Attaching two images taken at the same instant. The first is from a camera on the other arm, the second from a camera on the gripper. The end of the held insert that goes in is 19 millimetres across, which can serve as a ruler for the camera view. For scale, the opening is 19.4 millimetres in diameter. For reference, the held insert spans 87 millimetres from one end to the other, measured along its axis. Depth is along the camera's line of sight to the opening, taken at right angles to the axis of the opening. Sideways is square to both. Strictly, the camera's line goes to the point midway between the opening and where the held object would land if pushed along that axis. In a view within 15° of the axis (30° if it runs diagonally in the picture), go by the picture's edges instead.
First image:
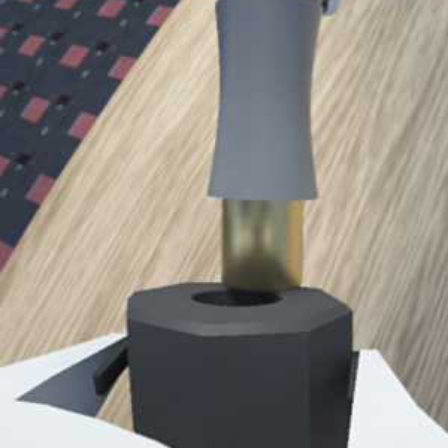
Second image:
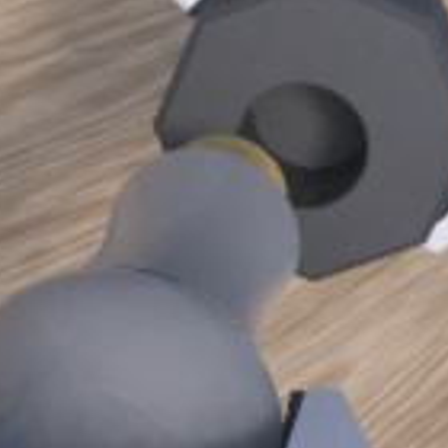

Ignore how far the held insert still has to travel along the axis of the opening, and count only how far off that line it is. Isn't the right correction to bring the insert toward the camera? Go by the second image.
Yes

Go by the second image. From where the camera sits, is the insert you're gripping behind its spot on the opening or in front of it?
Behind

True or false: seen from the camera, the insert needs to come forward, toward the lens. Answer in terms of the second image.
True

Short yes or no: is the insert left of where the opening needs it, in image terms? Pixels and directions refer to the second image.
Yes

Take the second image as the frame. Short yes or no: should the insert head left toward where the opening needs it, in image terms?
No
